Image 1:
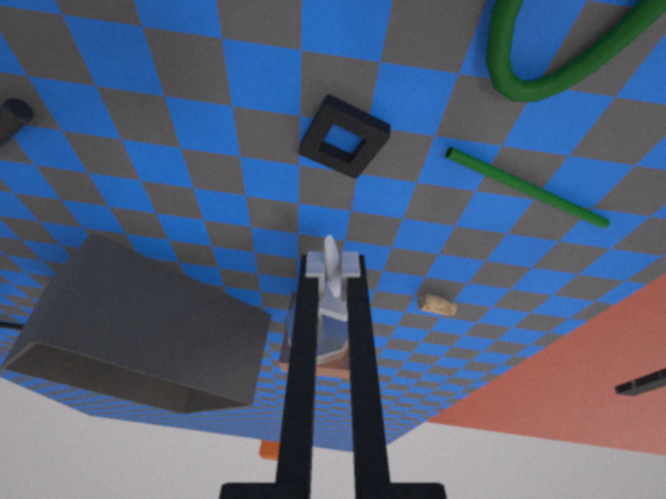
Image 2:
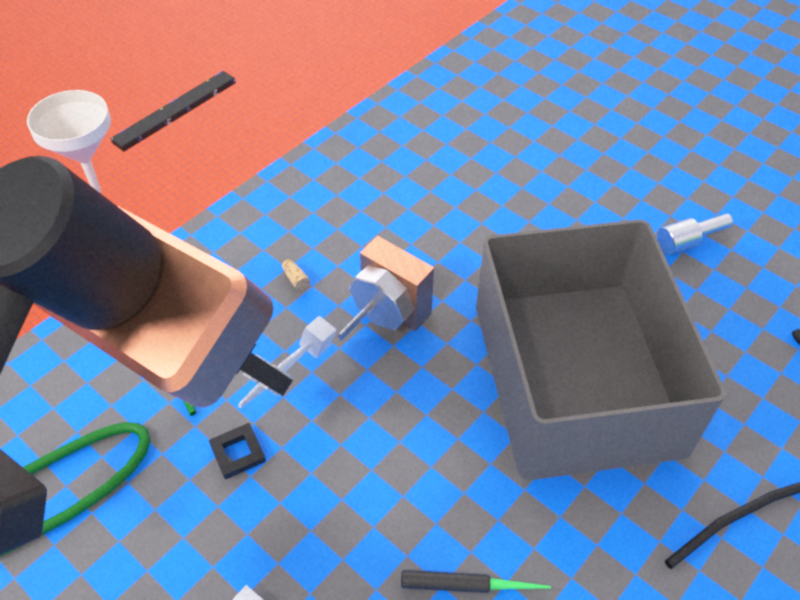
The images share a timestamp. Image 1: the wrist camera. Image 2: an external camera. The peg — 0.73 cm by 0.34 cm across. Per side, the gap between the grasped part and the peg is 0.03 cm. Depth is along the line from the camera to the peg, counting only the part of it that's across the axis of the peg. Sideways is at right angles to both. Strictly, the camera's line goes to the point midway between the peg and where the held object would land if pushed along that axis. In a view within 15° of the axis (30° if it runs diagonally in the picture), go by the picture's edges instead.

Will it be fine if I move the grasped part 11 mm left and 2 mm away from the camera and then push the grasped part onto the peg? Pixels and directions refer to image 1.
No. Swing the grasped part's tail end 4 degrees right and 10 degrees away from the camera, pivoting on its leading end. Roll it 13 degrees counterclockwise, as seen from its tail end. Then make that move, and guide it straight on.
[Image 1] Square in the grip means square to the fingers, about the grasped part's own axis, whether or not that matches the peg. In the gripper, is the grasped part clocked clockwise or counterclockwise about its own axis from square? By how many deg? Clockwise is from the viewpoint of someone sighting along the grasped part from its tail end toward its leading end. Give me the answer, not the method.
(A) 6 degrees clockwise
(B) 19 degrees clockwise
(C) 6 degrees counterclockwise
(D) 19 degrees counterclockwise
B
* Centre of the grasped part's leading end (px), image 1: (338, 301)
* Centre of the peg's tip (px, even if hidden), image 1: (318, 301)
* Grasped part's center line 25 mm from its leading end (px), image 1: (336, 287)
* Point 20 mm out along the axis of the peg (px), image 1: (317, 283)
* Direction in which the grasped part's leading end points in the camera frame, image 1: [0.06, 0.38, 0.92]
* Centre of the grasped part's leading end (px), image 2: (324, 330)
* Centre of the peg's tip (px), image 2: (340, 337)
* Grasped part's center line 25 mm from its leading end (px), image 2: (300, 352)
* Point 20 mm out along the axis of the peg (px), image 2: (320, 357)
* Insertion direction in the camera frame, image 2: [0.59, -0.63, 0.50]
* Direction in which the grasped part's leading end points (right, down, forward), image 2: [0.55, -0.52, 0.65]
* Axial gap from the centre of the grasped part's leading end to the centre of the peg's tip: 2 mm
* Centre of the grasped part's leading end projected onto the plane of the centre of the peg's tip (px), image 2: (327, 328)
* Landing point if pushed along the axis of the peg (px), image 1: (338, 303)
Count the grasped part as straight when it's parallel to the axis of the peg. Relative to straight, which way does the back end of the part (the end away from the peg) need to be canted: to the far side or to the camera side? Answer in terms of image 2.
Far side
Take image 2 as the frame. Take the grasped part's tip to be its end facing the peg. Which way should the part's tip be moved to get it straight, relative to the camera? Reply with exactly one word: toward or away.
toward
